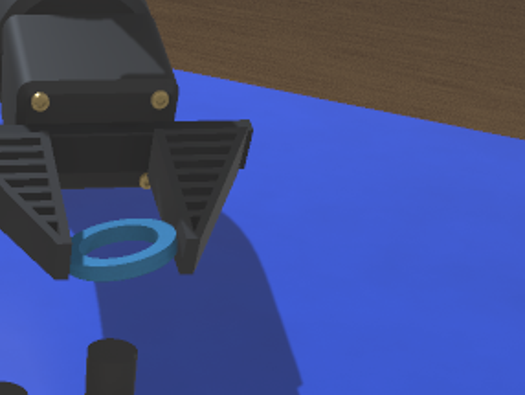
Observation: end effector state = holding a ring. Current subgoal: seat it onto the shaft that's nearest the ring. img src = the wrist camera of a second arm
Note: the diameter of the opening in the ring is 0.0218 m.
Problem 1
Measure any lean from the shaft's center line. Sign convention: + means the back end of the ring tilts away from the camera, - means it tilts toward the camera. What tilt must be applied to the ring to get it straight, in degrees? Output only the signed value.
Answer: -2
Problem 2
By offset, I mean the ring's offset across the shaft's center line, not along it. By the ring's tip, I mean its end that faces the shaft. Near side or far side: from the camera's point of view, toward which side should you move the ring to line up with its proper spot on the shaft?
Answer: Far side
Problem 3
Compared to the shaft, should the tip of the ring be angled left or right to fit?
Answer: Left.
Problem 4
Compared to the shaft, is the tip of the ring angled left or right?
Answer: Right.
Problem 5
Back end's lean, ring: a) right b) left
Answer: b
